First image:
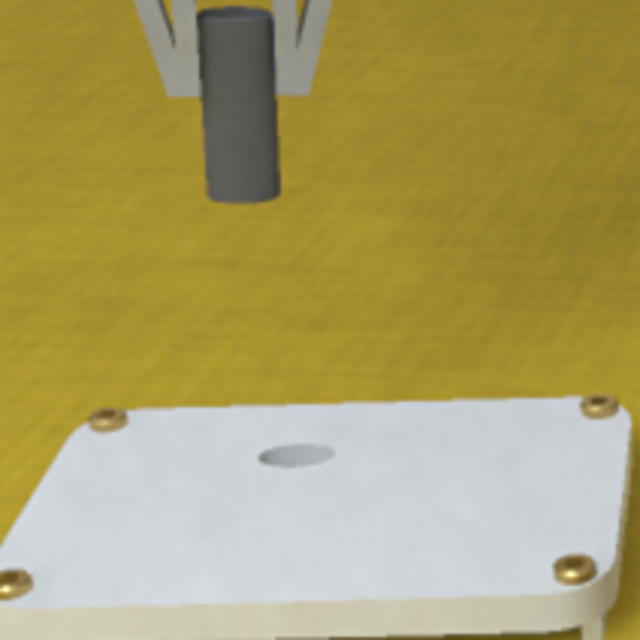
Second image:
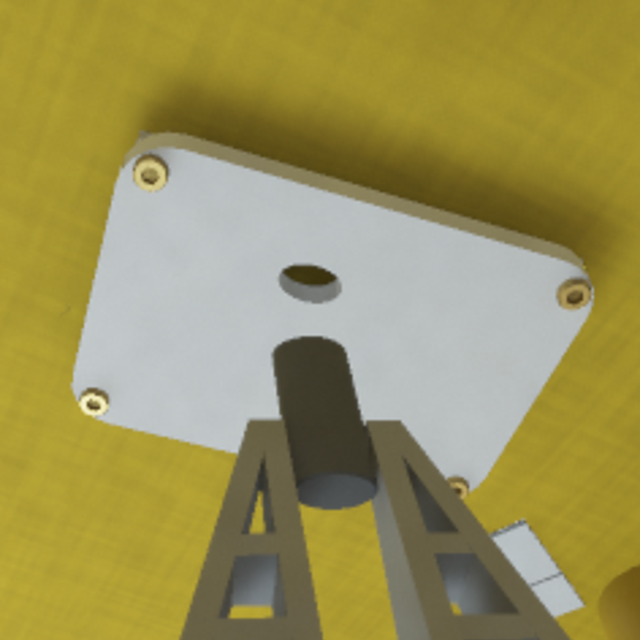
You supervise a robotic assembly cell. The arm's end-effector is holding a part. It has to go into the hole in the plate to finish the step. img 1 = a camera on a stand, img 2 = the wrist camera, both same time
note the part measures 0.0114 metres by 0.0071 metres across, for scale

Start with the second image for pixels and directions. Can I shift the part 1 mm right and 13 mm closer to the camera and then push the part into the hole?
No. That move goes the wrong way. Tilt the part's tail end 5° left, pivoting on its tip. Roll it 13° clockwise, as seen from its tail end. Shift the part 1 mm right and 13 mm farther from the camera. Then push it straight in.
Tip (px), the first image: [244, 196]
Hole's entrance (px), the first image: [296, 455]
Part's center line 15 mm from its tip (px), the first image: [239, 106]
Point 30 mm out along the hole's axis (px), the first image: [272, 285]
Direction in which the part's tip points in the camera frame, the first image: [-0.06, 0.89, 0.45]
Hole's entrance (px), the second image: [310, 283]
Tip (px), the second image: [308, 353]
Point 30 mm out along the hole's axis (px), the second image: [315, 378]
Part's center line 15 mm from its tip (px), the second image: [321, 417]
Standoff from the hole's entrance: 41 mm
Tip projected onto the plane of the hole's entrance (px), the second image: [303, 223]
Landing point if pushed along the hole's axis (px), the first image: [277, 424]
